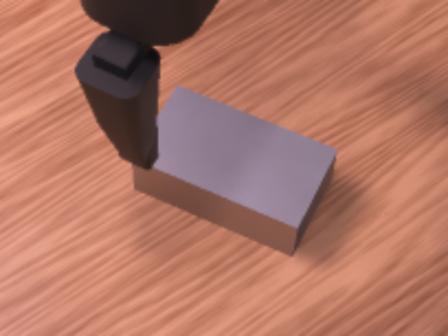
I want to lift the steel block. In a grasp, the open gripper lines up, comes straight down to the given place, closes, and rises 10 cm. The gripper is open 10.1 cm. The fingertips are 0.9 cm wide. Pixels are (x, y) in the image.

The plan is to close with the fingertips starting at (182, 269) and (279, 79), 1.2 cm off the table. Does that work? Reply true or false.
true
